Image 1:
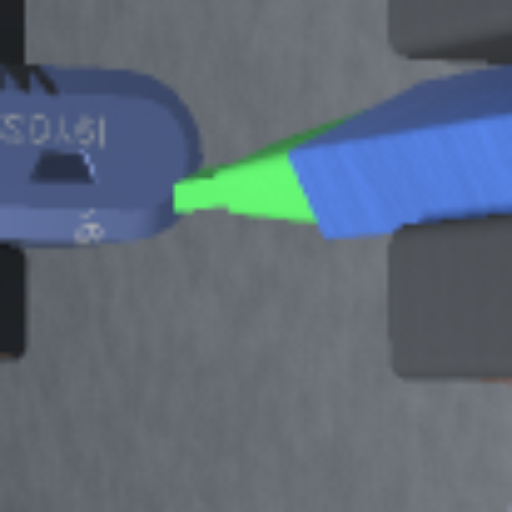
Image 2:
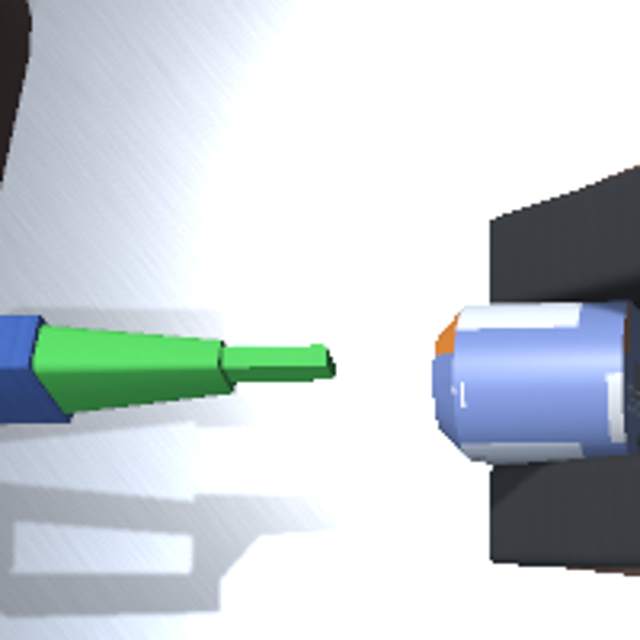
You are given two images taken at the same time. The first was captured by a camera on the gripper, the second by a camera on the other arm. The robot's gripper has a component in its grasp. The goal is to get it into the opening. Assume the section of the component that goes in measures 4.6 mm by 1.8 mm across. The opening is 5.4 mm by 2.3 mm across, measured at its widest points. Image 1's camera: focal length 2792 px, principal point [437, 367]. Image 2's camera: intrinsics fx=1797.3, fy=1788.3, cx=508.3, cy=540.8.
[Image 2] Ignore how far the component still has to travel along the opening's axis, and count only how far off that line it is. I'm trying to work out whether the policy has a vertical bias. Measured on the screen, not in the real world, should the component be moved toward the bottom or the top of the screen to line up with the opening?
Bottom

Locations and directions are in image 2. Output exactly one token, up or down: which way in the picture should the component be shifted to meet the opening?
down

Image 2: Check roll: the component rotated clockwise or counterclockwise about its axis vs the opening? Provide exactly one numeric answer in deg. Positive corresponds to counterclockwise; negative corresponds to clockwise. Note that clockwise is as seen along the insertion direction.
27

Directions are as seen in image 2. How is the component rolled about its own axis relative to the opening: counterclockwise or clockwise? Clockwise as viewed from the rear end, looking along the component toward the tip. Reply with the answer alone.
Counterclockwise

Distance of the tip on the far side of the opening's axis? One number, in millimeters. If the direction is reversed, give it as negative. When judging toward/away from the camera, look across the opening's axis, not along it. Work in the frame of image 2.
4

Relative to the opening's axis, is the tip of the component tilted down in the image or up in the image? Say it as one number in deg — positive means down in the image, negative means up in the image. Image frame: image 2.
0

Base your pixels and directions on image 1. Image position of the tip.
[193, 187]

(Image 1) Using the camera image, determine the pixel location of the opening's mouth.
[63, 166]

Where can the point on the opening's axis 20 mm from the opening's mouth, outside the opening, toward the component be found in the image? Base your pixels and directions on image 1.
[170, 146]

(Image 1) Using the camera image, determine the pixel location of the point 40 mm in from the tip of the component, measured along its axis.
[471, 145]

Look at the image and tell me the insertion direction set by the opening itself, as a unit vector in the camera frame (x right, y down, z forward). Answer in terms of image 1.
[-0.48, 0.00, 0.88]

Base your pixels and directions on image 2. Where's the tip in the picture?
[331, 365]

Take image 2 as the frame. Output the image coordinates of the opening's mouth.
[475, 383]

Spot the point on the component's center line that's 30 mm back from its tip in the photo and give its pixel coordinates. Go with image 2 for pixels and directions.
[38, 370]

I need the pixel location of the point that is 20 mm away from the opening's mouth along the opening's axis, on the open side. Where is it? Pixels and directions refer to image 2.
[267, 387]

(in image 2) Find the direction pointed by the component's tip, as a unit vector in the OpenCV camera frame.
[0.98, 0.00, -0.18]

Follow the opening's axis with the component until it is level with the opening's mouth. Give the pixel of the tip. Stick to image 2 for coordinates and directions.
[483, 362]

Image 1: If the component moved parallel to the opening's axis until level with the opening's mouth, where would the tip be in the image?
[114, 199]
